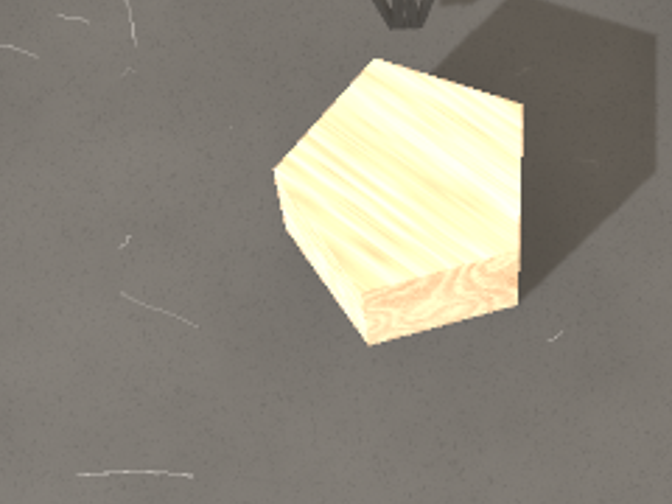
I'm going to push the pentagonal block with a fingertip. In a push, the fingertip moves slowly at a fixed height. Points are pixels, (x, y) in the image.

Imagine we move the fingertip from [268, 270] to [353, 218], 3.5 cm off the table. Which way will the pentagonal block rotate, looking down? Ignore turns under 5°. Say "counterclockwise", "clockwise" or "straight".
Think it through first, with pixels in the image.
In the image, it goes mostly right.
The center of mass is at [412, 203]. Projected to the push's height, it's at [411, 184].
The push's line passes through the center of mass.
Pushing right, through the center of mass, slides it with almost no turn.
Answer: straight
